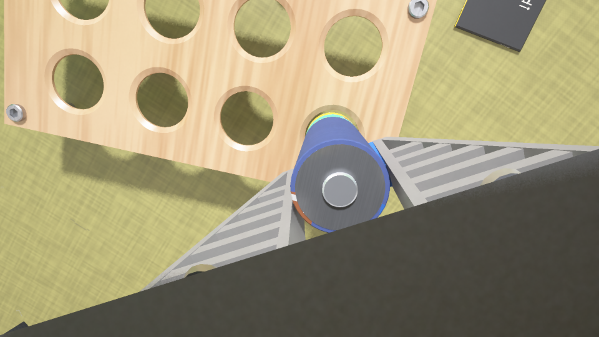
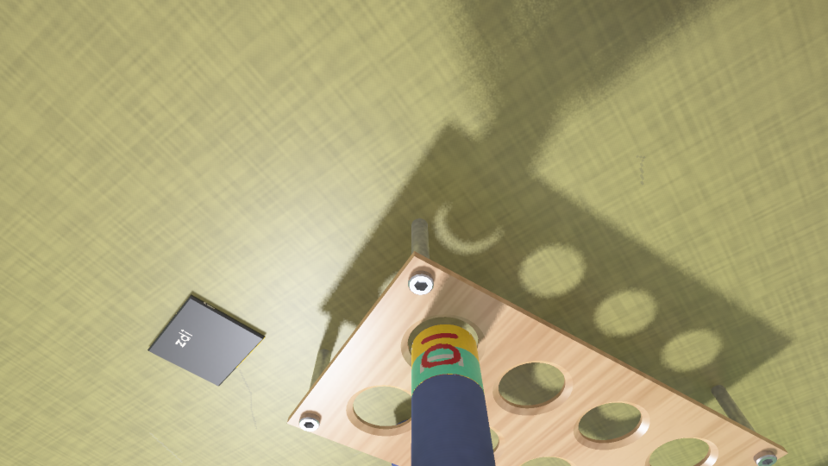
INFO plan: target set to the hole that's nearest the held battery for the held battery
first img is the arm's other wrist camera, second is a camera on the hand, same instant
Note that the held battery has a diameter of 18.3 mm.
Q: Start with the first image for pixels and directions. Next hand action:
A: It's lined up and straight, so push it straight in.
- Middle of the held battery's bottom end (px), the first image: (331, 137)
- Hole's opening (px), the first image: (332, 137)
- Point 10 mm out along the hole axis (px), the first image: (332, 142)
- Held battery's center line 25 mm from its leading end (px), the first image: (333, 149)
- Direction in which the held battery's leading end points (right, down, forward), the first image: [0.07, -0.23, 0.97]
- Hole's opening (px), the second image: (443, 347)
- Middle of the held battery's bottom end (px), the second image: (444, 347)
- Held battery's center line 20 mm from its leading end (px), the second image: (448, 406)
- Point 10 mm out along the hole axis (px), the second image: (445, 374)
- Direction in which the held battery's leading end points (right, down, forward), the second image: [0.00, -0.52, 0.86]
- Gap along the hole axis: 0.000 m
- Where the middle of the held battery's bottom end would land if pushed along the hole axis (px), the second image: (444, 347)
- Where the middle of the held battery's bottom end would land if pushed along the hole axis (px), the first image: (331, 137)

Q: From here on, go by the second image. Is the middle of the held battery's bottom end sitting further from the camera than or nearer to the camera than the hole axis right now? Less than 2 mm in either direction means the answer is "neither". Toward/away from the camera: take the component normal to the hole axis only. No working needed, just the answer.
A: neither

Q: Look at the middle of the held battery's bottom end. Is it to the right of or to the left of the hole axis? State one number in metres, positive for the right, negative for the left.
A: 0.000
